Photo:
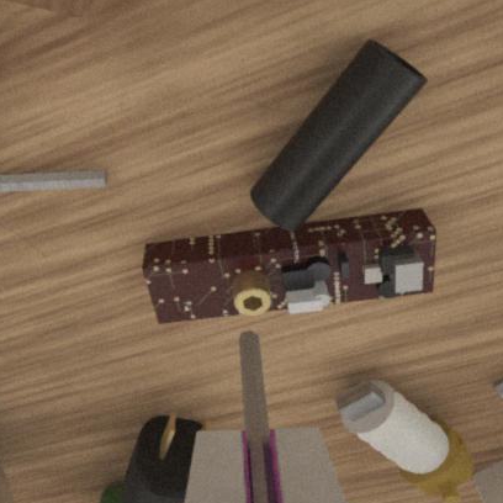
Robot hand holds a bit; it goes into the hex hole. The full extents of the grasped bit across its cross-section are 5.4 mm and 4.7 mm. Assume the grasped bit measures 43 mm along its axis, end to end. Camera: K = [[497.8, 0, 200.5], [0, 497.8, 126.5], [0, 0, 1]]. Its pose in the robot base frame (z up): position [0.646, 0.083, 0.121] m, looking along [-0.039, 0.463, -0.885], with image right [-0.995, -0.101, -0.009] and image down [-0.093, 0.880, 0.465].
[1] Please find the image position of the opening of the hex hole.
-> [252, 303]
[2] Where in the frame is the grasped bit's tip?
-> [248, 336]
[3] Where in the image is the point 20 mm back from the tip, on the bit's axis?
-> [254, 406]
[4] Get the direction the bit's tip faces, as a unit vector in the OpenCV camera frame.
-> [0.02, -0.42, 0.91]
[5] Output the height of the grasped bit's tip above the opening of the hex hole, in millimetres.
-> 10.9
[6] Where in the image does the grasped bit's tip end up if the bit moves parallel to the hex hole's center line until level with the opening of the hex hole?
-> [245, 304]
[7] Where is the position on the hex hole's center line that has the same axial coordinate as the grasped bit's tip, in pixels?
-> [256, 335]
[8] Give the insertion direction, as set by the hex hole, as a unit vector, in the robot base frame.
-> [0.00, 0.00, -1.00]
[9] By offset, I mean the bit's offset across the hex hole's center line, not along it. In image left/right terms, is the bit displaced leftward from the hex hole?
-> Yes
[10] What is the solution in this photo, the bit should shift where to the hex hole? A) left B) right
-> B
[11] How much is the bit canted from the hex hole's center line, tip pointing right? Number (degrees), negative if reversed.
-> 0
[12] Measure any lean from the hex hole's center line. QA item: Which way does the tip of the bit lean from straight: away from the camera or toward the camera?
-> The tip leans 3° away from the camera.
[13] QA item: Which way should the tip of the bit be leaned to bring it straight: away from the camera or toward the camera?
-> The tip should be leaned 3° toward the camera.
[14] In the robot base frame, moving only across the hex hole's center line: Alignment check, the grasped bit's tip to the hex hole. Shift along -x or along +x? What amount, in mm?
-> 1.9 mm -x
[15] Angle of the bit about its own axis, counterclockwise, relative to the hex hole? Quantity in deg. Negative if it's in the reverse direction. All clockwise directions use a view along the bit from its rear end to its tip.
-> -22
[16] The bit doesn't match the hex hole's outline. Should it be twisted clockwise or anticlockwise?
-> anticlockwise
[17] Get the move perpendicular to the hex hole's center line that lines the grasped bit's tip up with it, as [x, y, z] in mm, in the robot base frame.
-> [-1.9, -0.6, 0.0]
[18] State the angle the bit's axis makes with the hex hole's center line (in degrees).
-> 3
